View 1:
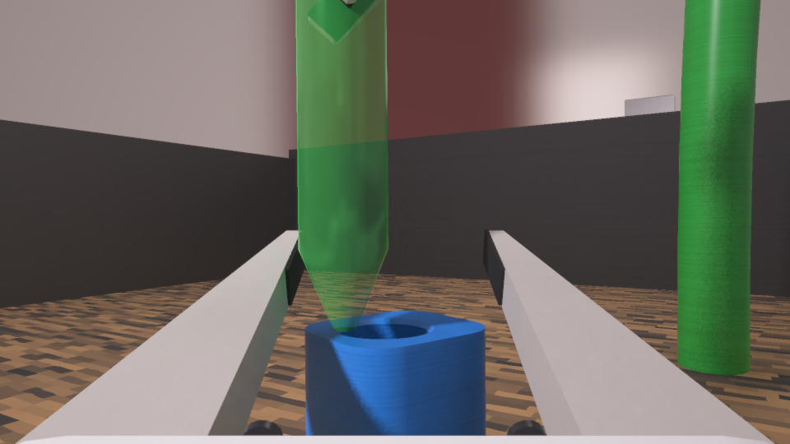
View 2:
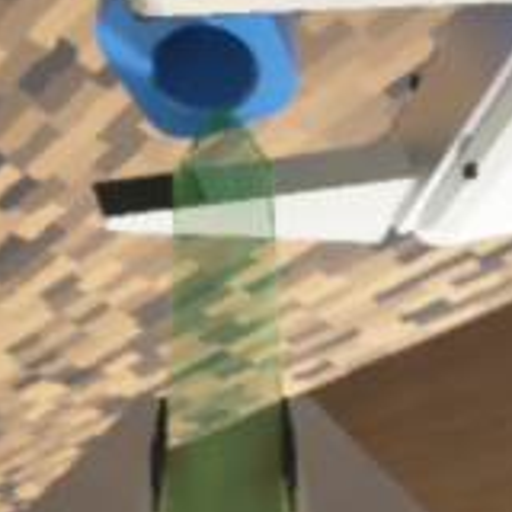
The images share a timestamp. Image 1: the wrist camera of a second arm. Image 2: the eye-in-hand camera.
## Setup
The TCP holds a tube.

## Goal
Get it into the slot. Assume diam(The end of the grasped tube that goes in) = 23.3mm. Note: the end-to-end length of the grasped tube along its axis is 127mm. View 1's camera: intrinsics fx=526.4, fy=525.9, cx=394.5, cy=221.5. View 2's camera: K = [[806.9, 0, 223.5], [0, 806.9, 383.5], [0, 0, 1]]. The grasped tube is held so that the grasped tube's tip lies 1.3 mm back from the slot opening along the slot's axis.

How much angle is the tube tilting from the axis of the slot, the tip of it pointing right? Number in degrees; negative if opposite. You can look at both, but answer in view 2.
0
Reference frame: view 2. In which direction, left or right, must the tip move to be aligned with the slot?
Left
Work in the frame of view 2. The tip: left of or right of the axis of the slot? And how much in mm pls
5.2 mm right
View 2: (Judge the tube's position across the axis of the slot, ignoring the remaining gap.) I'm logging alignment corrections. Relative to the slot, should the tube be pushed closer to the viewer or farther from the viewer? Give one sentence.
It should be pushed closer to the viewer.
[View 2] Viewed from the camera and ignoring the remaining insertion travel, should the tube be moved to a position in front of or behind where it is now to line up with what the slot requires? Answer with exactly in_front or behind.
in_front
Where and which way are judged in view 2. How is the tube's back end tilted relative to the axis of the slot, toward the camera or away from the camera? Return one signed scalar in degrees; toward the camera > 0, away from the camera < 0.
0
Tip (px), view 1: (344, 329)
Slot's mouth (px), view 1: (384, 327)
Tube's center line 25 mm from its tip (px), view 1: (343, 233)
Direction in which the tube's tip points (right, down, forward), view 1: [0.01, 1.00, 0.01]
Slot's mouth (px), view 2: (203, 72)
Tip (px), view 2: (224, 114)
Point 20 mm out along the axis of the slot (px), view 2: (202, 134)
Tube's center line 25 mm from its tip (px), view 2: (224, 191)
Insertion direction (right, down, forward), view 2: [0.00, -0.88, 0.47]
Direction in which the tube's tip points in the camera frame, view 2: [0.00, -0.88, 0.47]
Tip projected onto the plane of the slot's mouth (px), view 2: (224, 110)
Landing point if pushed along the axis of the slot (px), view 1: (344, 334)
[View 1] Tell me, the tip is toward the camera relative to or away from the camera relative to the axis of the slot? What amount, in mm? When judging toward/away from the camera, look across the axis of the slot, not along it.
6.9 mm toward
